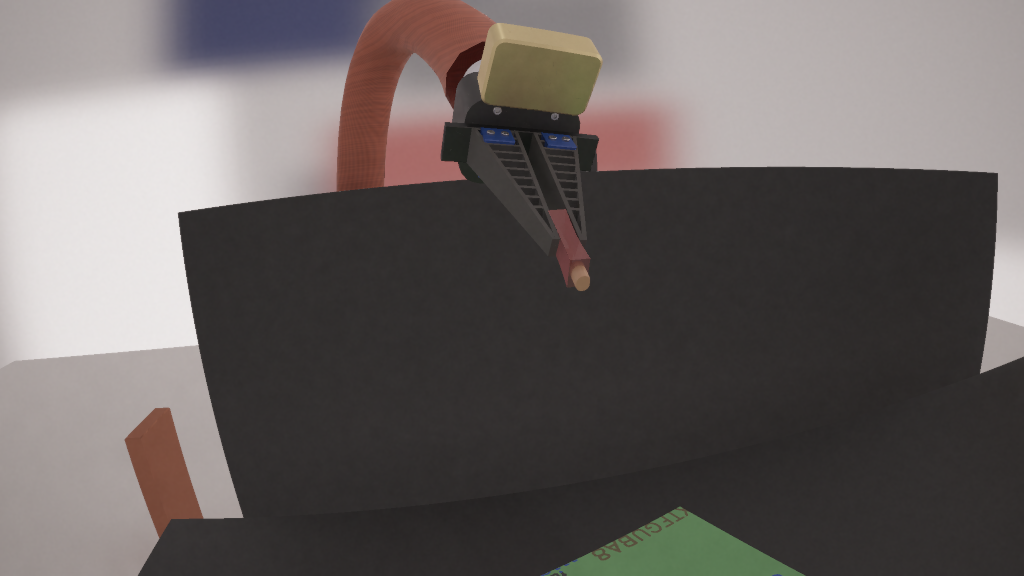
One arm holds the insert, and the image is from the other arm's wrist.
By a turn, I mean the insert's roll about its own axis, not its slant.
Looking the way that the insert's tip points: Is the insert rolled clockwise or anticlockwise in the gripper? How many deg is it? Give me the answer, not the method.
clockwise, 8 degrees

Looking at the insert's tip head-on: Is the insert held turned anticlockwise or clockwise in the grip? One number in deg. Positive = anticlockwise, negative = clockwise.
8
